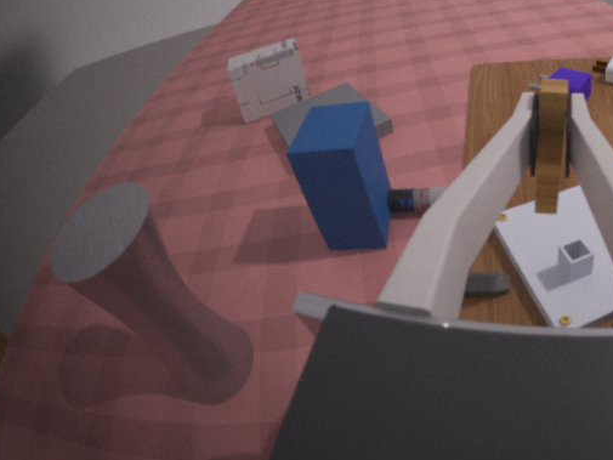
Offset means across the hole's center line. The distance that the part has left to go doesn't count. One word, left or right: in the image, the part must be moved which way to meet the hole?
right
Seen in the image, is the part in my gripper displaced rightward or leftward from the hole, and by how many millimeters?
Leftward, 14.4 mm
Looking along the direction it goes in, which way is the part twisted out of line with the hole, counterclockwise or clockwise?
It's twisted 29° clockwise out of line.
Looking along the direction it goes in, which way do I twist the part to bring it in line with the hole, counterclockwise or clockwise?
Twist it 29° counterclockwise.
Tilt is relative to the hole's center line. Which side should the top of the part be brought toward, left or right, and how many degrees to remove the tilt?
Left, 3°
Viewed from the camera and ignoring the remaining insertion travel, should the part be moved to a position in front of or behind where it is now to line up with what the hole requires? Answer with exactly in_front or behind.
in_front
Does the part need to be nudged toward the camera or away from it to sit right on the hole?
Toward it
